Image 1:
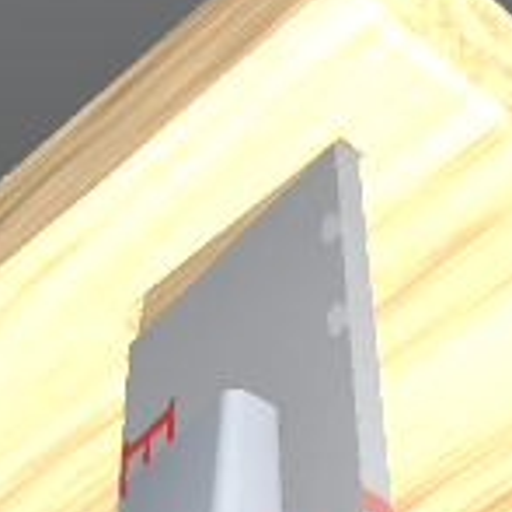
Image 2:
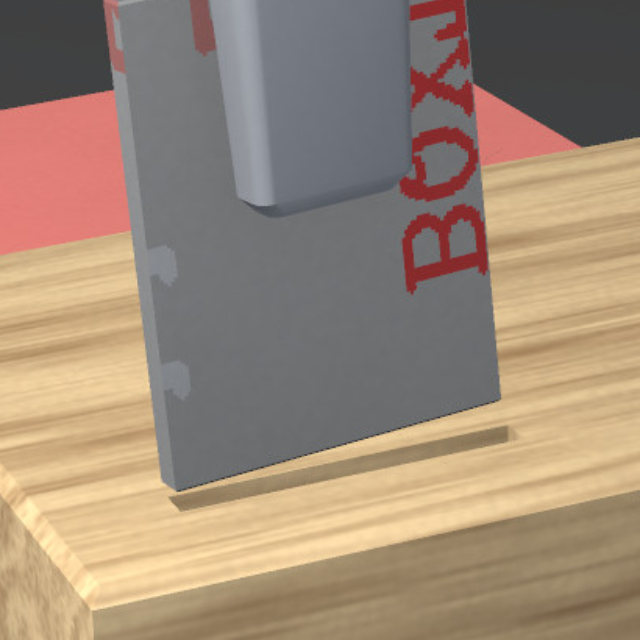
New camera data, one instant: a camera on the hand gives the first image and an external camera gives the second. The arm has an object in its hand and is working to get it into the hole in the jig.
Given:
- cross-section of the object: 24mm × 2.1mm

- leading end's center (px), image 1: (239, 251)
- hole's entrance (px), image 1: (234, 239)
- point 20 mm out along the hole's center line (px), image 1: (207, 467)
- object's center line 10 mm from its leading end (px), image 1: (240, 363)
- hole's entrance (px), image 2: (347, 467)
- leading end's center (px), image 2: (334, 442)
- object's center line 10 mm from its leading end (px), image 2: (319, 296)
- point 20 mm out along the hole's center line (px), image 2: (337, 179)
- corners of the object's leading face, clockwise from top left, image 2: (161, 484), (485, 393), (501, 401), (176, 494)
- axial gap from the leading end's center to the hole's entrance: 2.1 mm
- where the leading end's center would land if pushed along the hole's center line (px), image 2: (335, 471)
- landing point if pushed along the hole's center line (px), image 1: (241, 231)
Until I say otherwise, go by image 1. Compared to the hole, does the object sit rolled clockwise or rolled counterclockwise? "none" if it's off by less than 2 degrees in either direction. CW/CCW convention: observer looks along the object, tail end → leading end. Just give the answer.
counterclockwise
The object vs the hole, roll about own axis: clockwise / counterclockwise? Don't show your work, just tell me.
counterclockwise
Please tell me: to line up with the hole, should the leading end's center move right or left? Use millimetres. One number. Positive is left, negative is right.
0.4
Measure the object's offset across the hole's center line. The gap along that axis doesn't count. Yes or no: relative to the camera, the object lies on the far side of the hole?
No
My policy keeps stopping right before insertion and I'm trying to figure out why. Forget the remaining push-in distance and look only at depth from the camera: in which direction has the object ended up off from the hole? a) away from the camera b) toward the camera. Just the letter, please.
b
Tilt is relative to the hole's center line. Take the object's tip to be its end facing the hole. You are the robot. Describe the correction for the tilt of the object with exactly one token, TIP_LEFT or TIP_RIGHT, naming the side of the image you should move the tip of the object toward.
TIP_RIGHT
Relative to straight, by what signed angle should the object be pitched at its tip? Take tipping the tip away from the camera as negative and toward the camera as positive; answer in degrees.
-2°
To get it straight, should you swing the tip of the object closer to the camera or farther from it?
farther
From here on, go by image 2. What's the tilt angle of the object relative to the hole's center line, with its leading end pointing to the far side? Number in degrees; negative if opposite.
-4
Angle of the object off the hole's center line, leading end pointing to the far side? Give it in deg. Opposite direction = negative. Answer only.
-4
